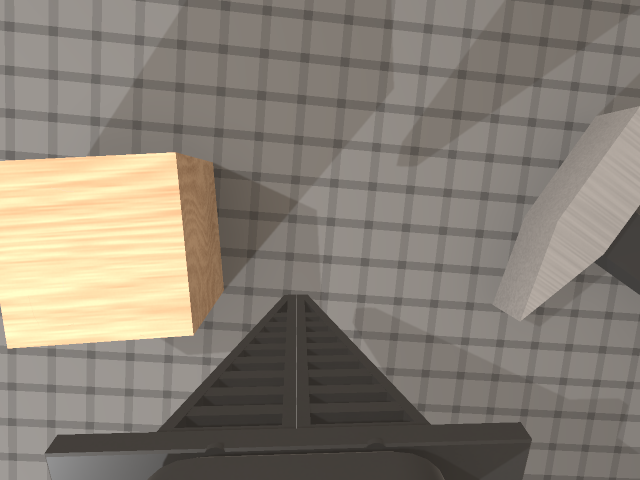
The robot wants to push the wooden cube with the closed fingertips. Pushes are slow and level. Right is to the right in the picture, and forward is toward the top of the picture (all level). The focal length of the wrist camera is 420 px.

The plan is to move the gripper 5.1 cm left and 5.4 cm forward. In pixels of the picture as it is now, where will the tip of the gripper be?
(165, 170)

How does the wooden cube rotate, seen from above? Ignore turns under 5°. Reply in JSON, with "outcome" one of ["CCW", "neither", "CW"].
{"outcome": "CCW"}

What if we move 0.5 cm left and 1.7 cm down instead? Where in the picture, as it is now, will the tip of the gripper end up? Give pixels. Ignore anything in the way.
(285, 293)

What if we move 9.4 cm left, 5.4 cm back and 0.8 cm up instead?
(60, 444)

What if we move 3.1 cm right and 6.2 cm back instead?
(367, 441)

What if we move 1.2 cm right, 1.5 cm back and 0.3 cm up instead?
(325, 342)

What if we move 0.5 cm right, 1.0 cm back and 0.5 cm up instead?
(307, 330)

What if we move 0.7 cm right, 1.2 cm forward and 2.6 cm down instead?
(309, 263)
